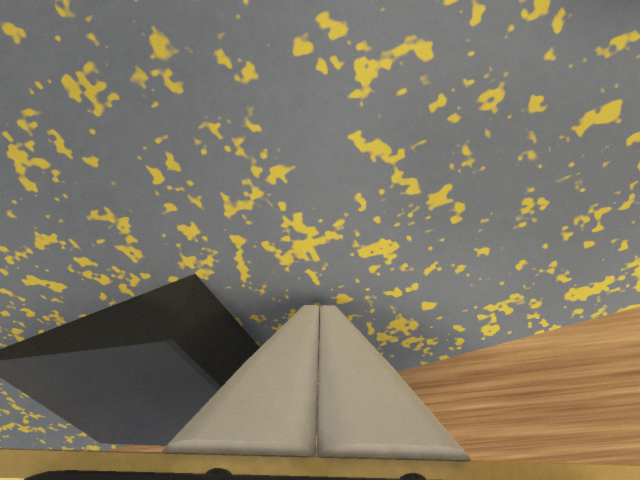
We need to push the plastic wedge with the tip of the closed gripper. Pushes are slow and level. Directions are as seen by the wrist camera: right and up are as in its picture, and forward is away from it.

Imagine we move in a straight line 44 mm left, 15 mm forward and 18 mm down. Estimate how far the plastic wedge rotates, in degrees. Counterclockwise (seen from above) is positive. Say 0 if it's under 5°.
0
